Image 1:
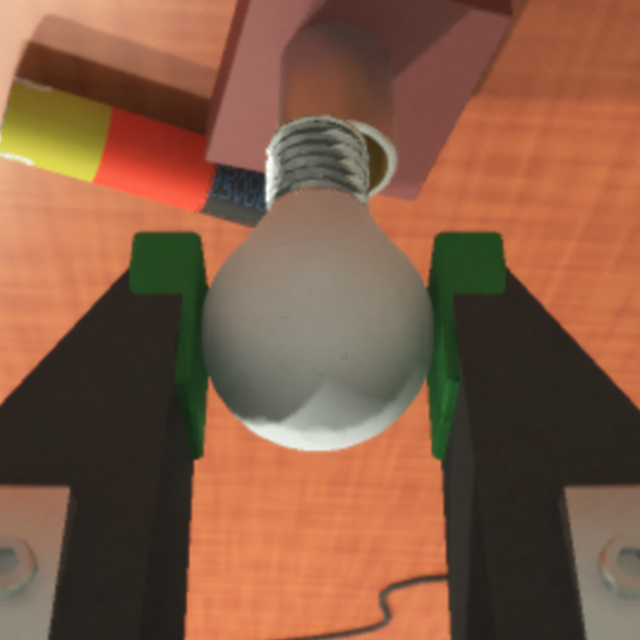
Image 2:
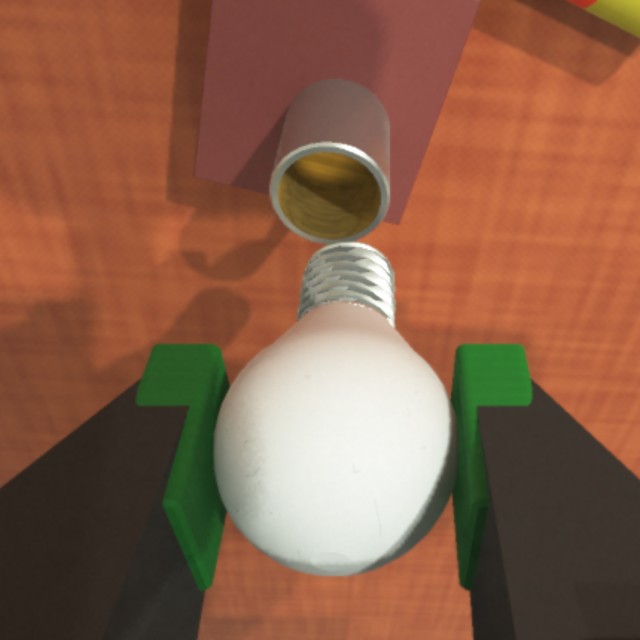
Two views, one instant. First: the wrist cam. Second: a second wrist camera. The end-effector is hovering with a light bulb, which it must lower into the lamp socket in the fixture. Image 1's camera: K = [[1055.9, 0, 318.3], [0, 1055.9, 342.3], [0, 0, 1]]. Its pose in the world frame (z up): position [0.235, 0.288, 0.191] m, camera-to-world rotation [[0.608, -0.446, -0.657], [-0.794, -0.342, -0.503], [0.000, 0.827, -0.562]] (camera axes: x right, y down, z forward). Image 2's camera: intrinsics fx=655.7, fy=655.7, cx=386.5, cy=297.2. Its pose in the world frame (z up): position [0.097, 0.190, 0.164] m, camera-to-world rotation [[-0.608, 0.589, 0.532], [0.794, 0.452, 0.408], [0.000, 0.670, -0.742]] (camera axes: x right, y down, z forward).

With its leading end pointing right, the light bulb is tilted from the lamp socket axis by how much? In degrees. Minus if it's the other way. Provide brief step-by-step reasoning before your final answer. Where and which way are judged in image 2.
Leading end at (349, 274)
30 mm back along its center line: (338, 437)
If it were straight, that would be at (338, 437)
The difference has a component of 0.0 px right
At about 8.46 px/mm, that's 0.0 / 8.46 = 0.0 mm
Its rear end leans asin(0.0 / 30) = 0° that way
Answer: 0

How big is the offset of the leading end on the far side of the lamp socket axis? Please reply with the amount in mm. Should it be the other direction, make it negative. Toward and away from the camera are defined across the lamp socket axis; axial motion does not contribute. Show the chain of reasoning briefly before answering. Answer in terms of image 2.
Image 2: leading end at (349, 274), lamp socket at (329, 198)
Image 1: leading end at (317, 148), lamp socket at (336, 165)
Let g be the gap along the axis, d the offset away from image 2's camera, and s the offset to the right in image 2
s ≈ 4.0 mm
In image 2 it looks 11.1 mm out along the axis: 0.56 g + 0.83 d - 0.03 s = 11.1
In image 1 it looks -2.4 mm out along the axis: 0.72 g - 0.68 d - 0.1 s = -2.4
Solving: g = 6.1 mm, d = 9.4 mm
Answer: 9.4

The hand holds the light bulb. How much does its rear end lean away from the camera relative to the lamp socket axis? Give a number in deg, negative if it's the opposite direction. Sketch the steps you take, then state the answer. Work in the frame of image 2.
If it were straight, the light bulb would be seen about 40° from end-on
It's seen about 40° from end-on
Its rear end leans 40 - 40 = 0°
Answer: 0

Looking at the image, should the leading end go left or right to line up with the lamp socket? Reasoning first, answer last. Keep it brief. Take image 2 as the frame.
Leading end at (349, 274), lamp socket at (329, 198)
Gap along the axis ≈ 6.1 mm
Pushed straight in, it lands at (350, 250)
Its miss has a component of 25.7 px right
Scale that way ≈ 6.51 px/mm
Offset = 25.7 / 6.51 = 3.9 mm
Answer: left
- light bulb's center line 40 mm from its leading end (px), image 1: (317, 396)
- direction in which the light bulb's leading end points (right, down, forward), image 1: [0.00, -0.83, 0.56]
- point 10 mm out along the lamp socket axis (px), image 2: (325, 238)
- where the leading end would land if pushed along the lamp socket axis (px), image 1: (317, 117)

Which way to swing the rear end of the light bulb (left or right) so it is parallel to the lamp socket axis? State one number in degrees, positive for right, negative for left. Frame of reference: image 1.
0

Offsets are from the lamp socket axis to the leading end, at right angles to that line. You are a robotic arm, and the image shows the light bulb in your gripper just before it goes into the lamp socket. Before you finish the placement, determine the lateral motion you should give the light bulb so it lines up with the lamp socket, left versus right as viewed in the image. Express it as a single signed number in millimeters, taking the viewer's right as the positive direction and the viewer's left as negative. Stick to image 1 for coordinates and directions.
+2.7 mm

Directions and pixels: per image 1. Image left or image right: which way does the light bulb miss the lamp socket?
Image left
